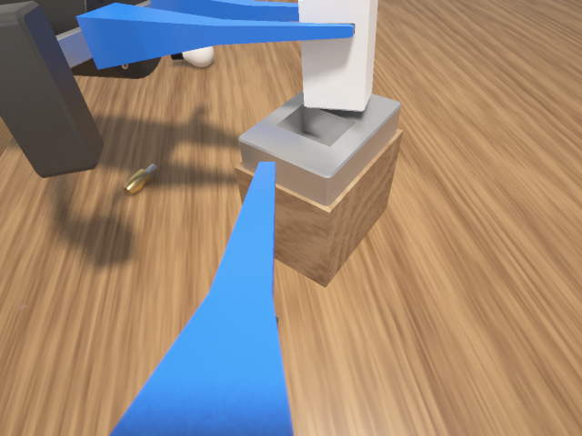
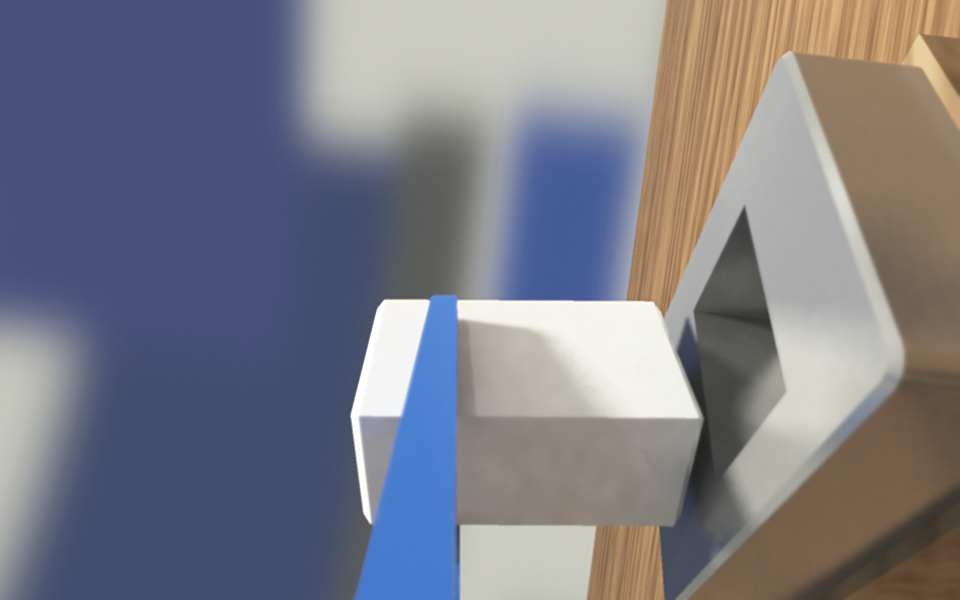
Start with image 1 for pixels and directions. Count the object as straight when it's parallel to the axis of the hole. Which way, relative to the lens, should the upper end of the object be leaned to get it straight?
Toward the lens
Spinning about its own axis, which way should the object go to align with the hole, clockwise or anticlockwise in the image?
It should go clockwise.
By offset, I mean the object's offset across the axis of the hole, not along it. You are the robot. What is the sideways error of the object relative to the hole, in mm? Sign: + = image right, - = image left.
+11 mm
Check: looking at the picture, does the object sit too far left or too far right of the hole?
Too far right
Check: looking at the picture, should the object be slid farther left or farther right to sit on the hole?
Farther left
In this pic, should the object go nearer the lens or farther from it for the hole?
Nearer
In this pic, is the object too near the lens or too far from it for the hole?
Too far
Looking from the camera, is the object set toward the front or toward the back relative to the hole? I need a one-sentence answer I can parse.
It is set toward the back.
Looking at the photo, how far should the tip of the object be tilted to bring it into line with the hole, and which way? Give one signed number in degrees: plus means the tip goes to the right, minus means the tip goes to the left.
-3°
